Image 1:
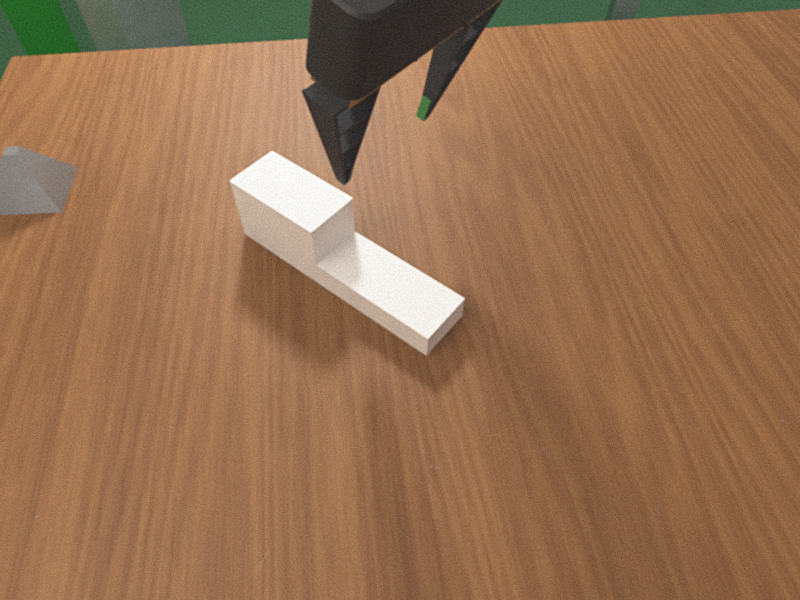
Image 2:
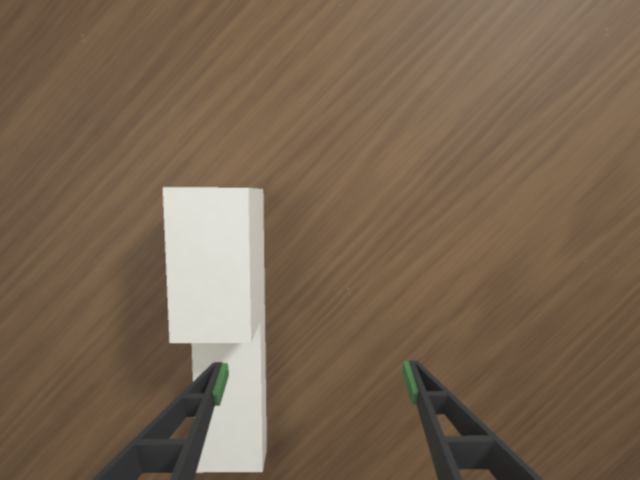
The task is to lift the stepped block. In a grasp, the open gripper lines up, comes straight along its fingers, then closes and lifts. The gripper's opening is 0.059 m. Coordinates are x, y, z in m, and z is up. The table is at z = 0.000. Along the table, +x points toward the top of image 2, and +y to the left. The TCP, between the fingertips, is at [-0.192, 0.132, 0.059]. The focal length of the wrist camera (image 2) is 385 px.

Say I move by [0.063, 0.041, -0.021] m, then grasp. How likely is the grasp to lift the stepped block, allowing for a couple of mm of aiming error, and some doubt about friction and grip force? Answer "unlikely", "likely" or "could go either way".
could go either way
